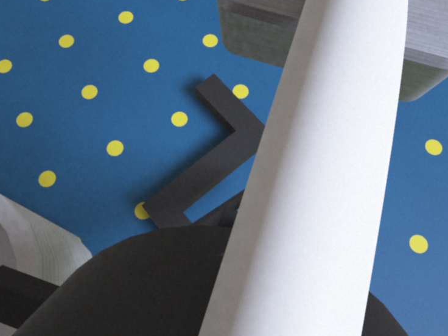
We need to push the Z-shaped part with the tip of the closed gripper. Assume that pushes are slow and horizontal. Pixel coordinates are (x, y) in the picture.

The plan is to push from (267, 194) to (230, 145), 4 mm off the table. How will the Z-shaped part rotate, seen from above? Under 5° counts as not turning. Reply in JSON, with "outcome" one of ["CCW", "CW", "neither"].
{"outcome": "CCW"}
